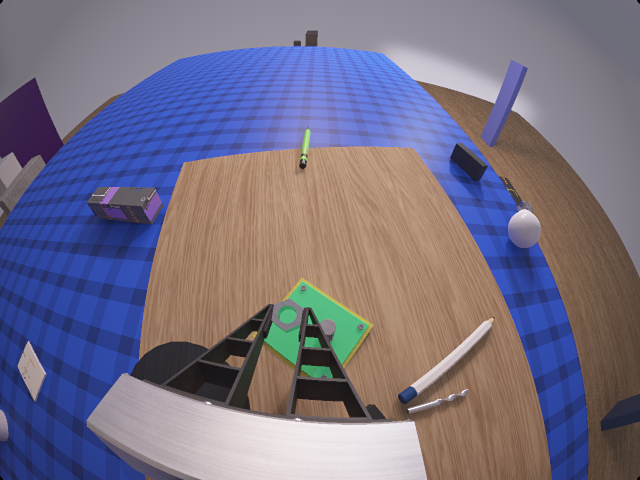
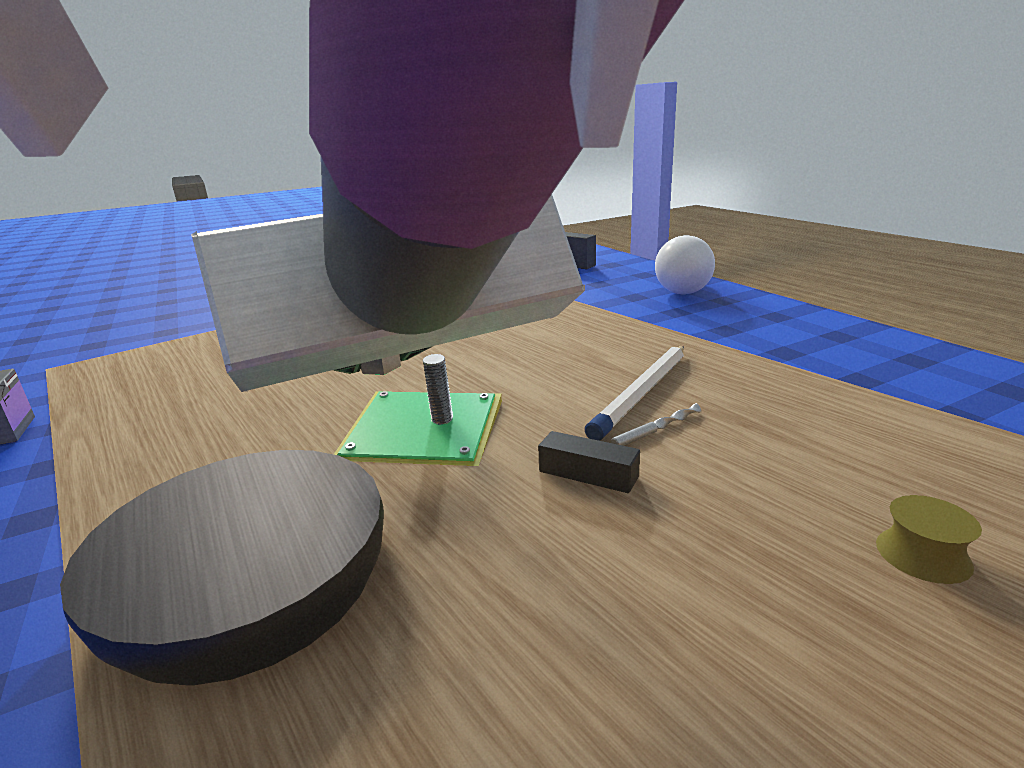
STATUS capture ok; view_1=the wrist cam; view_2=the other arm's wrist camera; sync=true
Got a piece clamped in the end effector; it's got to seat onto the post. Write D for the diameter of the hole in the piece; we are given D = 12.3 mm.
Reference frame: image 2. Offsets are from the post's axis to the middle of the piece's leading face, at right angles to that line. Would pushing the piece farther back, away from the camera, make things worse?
No

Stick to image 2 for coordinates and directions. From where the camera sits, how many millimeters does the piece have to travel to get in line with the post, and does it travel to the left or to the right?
27.2 mm, to the right

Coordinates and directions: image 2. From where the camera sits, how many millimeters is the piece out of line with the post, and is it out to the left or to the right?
27.2 mm, to the left
